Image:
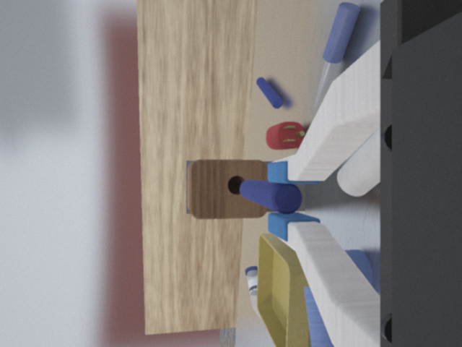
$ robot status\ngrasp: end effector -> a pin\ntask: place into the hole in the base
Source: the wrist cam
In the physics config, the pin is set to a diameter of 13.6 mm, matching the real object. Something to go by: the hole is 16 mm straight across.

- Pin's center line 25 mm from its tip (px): (256, 190)
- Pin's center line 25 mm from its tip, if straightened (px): (258, 191)
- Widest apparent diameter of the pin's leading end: 16 px
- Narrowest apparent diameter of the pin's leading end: 16 px
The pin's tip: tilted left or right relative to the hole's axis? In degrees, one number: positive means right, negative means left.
+3
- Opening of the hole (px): (237, 185)
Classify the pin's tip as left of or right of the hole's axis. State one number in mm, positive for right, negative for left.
-0.9
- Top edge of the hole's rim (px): (237, 175)
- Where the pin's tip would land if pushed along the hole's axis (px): (236, 186)
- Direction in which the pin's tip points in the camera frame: [-0.12, 0.00, 0.99]
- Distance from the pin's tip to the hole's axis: 1.4 mm
